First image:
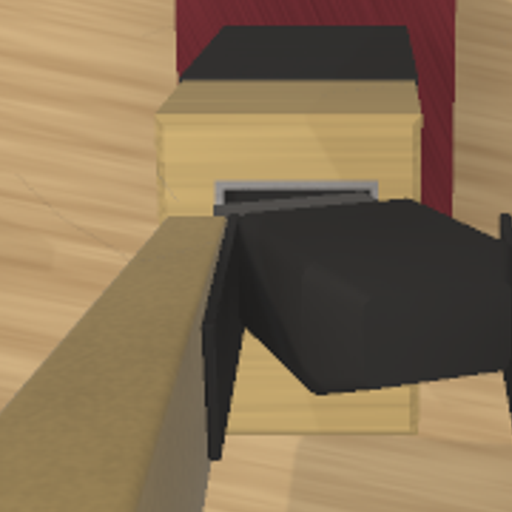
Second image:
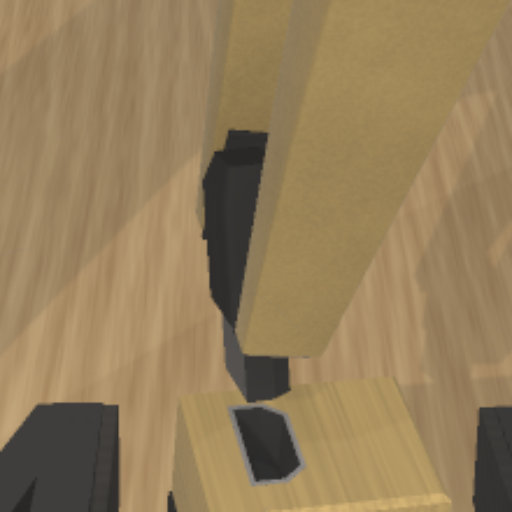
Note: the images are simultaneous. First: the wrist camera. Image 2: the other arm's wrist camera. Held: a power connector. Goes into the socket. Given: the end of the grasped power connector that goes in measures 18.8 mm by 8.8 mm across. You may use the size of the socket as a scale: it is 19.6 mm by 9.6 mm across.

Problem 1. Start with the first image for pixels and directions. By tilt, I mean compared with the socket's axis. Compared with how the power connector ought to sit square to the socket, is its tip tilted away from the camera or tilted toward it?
Away from the camera
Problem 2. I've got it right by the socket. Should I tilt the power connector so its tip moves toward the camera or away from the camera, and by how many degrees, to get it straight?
Tip toward the camera, 8°
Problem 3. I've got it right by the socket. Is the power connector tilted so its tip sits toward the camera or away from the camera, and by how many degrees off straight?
Tip away from the camera, 8°
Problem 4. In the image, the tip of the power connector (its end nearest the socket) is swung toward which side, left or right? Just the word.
left
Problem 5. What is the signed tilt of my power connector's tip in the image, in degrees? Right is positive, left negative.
-20°
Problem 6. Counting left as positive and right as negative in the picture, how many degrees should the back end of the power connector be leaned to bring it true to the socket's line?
20°
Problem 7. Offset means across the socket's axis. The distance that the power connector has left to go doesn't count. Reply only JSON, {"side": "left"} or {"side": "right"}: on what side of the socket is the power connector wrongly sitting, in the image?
{"side": "left"}
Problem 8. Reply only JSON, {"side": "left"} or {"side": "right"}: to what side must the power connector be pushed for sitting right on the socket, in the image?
{"side": "right"}
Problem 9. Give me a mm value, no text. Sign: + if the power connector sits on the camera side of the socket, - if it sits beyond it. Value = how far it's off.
3.0
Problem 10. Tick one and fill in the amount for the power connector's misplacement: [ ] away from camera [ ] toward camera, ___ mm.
Toward camera, 3.0 mm
